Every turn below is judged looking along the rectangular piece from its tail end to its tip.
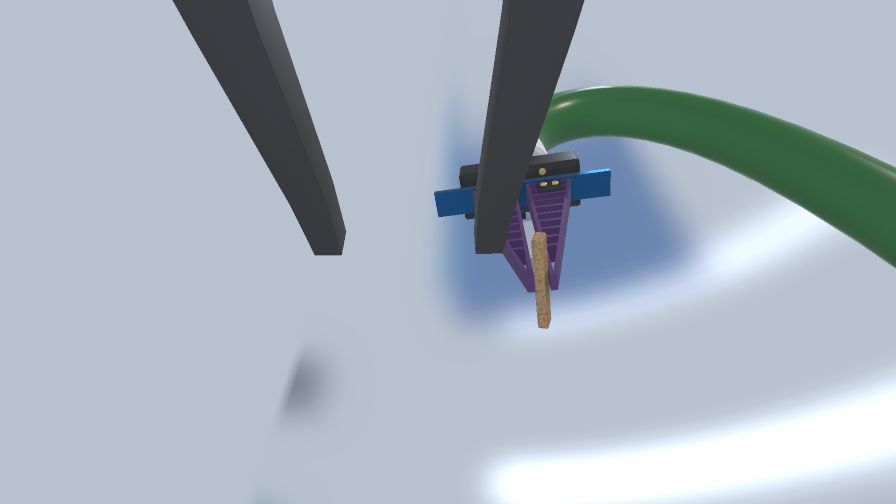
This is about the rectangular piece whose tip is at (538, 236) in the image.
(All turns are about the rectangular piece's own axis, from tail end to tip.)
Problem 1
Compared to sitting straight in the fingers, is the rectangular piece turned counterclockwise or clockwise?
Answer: Counterclockwise
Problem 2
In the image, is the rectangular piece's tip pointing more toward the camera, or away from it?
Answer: Toward
